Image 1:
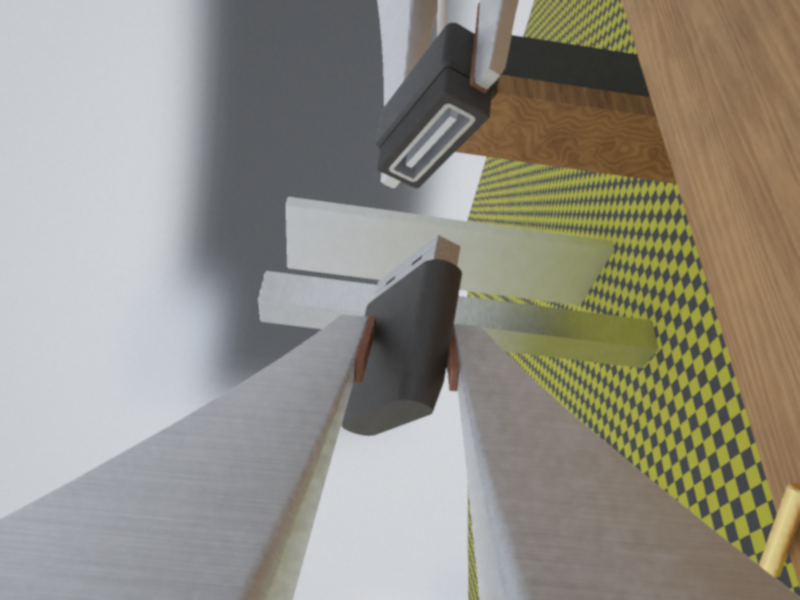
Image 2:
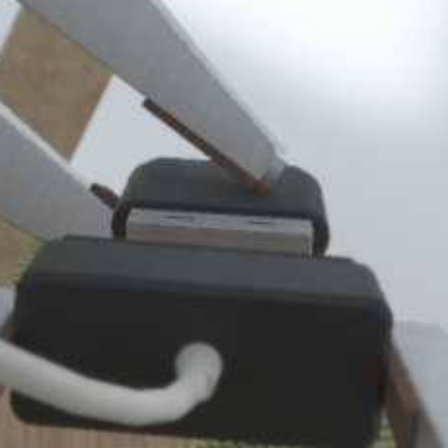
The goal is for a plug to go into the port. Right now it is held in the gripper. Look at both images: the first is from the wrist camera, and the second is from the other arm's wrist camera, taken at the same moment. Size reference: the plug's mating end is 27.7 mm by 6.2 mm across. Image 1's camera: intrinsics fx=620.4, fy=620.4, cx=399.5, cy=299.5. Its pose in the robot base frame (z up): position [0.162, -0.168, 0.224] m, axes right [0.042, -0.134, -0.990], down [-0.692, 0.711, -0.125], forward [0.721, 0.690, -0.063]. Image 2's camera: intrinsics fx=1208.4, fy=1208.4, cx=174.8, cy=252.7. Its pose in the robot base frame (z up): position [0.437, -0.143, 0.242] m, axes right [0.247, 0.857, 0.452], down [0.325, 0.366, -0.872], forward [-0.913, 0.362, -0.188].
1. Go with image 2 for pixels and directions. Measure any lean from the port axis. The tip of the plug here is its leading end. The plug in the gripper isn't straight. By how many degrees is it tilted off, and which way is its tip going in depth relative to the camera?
4°, tip away from the camera
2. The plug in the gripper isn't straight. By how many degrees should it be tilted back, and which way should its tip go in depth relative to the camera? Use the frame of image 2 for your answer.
4°, tip toward the camera
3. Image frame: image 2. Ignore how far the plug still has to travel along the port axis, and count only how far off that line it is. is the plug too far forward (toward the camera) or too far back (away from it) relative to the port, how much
too far back, 2 mm
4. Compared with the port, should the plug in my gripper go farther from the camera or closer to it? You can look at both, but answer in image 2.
It should go closer to the camera.
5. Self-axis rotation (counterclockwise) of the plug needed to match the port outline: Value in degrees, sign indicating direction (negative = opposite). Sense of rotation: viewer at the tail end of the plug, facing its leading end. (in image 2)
1
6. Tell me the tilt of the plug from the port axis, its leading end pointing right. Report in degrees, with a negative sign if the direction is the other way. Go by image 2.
-1
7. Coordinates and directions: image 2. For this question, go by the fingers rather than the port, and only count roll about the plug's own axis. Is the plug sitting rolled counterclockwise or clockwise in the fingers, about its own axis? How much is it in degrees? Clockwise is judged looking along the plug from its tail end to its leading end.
29 degrees clockwise
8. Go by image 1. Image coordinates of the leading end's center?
(416,264)
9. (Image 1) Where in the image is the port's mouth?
(429,145)
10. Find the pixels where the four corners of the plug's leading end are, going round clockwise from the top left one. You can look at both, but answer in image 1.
(378,280), (438,233), (461,245), (398,290)
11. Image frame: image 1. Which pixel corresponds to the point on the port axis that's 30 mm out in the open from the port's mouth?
(416,240)
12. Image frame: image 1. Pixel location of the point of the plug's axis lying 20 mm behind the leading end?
(401,338)
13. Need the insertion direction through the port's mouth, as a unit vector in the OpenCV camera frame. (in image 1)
[0.12, -0.87, 0.48]
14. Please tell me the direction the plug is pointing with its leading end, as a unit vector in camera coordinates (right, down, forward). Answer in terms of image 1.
[0.19, -0.85, 0.49]
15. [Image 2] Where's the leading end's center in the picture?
(218,246)
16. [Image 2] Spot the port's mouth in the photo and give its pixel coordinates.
(203,300)
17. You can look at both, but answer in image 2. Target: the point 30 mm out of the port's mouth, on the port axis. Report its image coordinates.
(208,243)
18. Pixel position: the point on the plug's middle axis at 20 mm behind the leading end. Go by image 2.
(222,211)
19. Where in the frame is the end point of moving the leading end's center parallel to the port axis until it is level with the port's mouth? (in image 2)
(215,314)
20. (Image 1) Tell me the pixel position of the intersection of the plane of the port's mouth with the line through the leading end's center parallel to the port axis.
(431,151)
